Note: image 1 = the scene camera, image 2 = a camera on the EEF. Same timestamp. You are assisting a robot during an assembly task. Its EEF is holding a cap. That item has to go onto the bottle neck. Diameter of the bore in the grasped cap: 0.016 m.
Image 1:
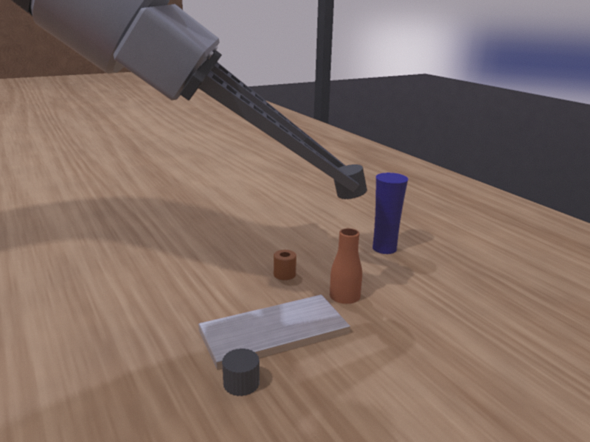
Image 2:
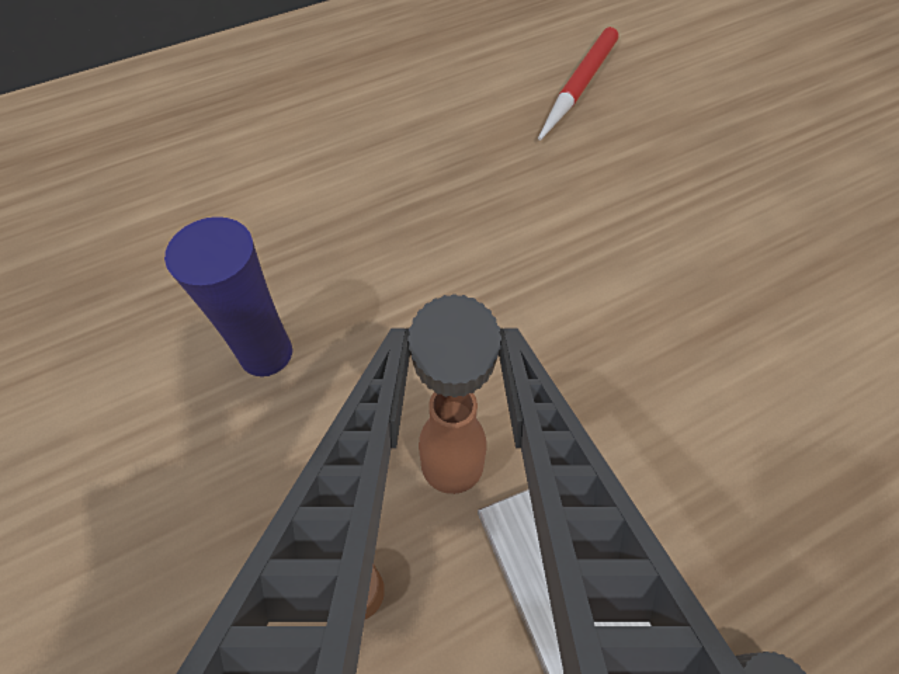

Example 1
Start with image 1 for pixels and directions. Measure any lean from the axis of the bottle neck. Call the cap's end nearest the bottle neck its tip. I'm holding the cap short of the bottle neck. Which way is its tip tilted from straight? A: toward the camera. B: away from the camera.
B
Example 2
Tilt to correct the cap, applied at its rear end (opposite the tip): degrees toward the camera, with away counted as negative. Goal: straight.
-2.5°
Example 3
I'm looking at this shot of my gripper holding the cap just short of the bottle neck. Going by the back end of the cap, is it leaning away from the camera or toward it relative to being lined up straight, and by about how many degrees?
Toward the camera, 2.5°
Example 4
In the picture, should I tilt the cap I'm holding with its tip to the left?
Yes
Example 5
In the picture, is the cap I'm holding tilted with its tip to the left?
No
